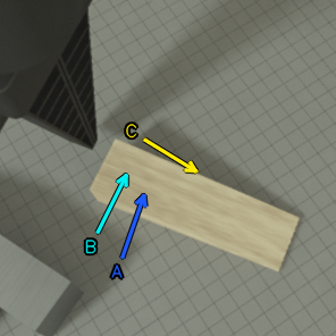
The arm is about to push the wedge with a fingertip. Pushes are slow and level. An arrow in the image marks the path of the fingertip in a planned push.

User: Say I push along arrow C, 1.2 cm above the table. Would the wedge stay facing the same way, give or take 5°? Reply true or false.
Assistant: true
